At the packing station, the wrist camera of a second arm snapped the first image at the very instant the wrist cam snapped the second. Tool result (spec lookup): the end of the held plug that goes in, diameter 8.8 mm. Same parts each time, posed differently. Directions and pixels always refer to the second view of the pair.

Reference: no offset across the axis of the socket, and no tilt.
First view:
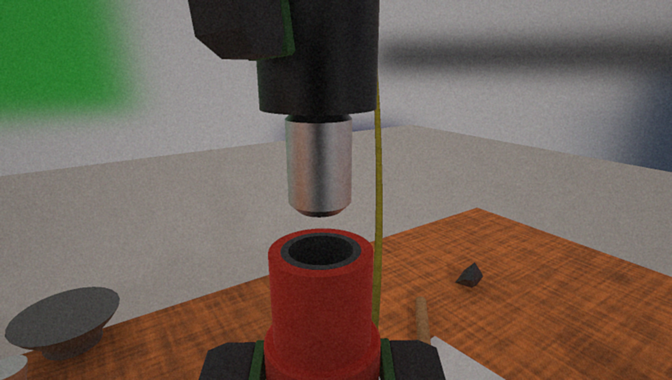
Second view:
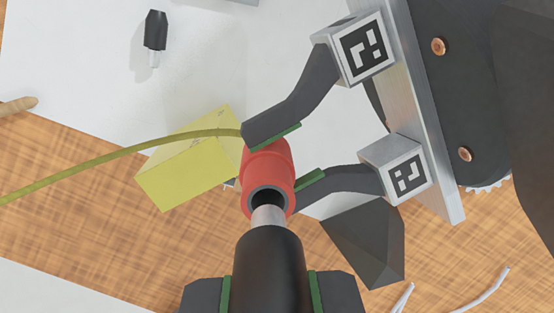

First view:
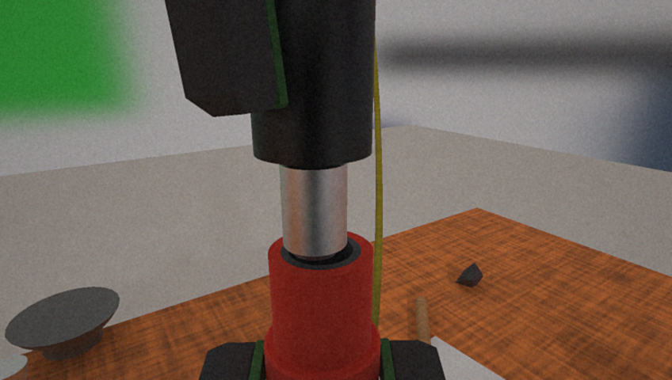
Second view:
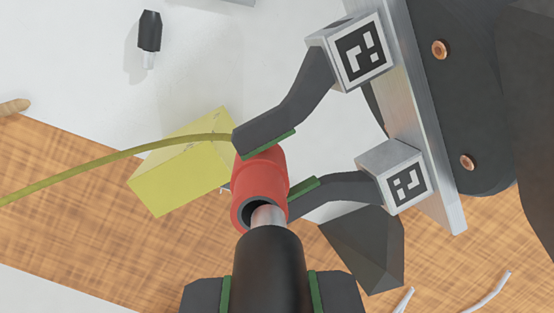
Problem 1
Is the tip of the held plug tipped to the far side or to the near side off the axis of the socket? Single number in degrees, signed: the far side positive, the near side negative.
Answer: 0
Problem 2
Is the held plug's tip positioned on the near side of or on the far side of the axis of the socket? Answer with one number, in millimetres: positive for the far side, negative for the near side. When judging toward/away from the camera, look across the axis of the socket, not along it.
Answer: 0

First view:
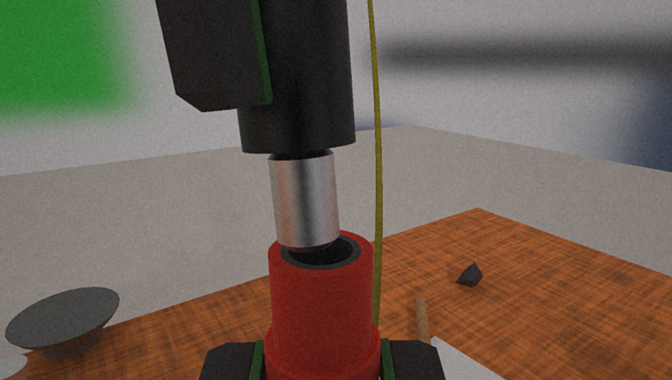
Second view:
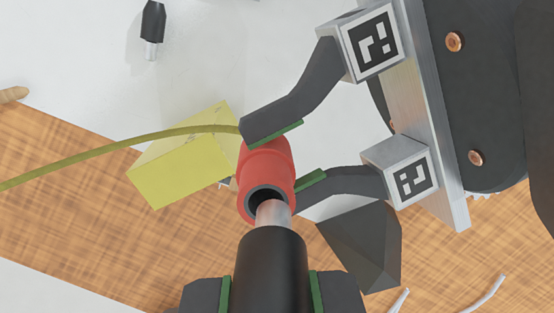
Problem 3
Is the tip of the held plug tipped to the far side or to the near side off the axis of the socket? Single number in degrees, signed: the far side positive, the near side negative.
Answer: -6
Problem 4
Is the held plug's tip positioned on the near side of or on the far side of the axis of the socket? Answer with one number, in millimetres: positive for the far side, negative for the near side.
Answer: 1
